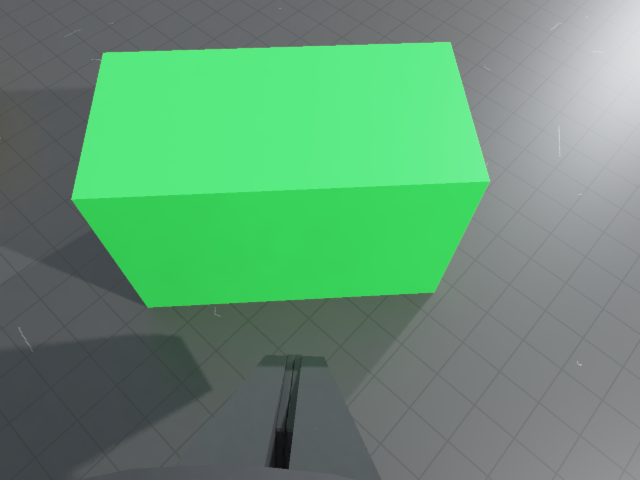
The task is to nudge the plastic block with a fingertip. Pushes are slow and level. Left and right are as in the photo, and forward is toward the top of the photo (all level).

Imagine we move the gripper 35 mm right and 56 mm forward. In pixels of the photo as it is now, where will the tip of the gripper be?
(407, 205)

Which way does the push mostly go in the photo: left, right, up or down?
up

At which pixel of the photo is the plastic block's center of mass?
(286, 185)

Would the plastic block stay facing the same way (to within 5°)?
No

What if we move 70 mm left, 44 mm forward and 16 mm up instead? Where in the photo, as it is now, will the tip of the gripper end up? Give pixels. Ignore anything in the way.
(45, 205)

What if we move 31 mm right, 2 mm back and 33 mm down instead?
(396, 415)

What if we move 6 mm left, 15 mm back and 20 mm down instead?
(274, 454)
